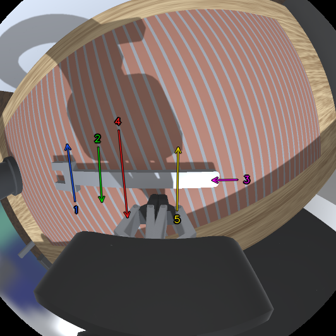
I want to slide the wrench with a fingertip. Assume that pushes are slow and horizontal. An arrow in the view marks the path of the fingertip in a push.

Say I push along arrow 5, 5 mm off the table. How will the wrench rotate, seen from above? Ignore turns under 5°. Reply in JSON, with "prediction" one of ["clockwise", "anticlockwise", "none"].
{"prediction": "anticlockwise"}
